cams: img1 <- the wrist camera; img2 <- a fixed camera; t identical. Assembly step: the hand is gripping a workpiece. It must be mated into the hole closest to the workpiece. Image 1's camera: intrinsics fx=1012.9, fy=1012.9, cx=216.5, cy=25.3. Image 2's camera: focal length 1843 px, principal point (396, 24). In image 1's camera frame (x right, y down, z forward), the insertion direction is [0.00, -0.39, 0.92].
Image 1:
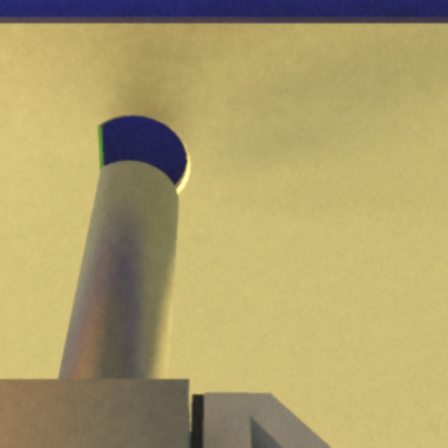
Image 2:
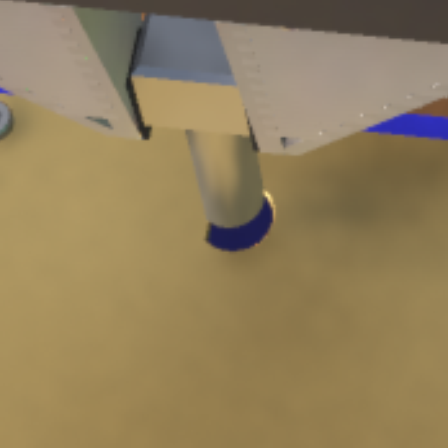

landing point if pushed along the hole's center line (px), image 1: (135, 166)
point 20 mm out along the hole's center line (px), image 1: (119, 276)
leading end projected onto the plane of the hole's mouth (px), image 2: (235, 218)
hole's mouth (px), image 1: (135, 163)
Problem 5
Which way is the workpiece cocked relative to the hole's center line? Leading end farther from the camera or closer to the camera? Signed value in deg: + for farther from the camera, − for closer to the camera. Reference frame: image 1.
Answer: 0
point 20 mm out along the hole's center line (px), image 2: (222, 153)
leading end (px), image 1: (130, 203)
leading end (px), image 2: (230, 196)
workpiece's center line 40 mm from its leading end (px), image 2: (201, 58)
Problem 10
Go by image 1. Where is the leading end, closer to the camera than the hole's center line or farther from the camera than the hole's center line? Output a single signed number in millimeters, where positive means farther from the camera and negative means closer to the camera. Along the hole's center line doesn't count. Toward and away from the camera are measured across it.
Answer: 0
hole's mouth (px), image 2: (235, 215)
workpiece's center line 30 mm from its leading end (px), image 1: (98, 420)
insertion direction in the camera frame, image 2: [0.02, 0.53, 0.85]
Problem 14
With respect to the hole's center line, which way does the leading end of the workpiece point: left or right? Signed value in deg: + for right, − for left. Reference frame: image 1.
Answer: 0
